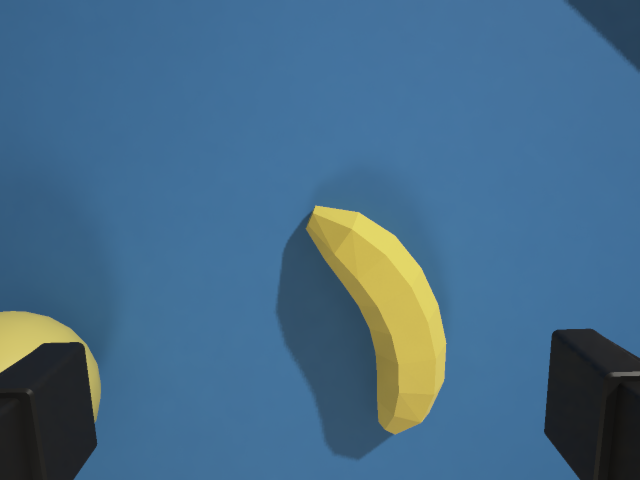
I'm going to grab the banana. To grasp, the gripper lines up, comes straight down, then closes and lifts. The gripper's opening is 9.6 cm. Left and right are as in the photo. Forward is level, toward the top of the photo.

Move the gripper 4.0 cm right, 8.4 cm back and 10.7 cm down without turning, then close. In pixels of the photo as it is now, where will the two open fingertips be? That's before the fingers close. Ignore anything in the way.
(299, 442) and (508, 437)

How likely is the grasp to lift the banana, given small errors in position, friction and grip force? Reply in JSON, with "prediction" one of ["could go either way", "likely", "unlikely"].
{"prediction": "unlikely"}

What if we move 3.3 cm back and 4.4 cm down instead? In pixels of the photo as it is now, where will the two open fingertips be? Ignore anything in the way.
(164, 421) and (472, 412)

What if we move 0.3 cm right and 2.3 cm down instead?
(142, 350) and (517, 340)
